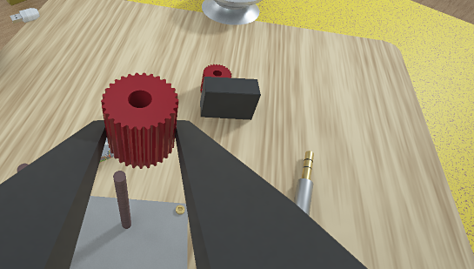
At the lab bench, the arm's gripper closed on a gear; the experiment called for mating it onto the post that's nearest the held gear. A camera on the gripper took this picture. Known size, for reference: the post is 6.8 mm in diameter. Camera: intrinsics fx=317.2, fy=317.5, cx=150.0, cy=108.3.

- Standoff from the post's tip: 48.2 mm
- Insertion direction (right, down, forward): [0.00, 0.66, 0.75]
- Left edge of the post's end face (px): [113, 176]
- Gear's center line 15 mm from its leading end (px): [140, 115]
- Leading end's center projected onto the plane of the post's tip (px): [143, 194]
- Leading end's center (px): [141, 139]
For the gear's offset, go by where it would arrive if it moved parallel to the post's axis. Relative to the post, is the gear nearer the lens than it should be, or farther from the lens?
Nearer
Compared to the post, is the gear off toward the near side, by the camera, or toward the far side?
Toward the near side, 12.1 mm.
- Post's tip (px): [119, 176]
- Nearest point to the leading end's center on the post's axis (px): [111, 119]
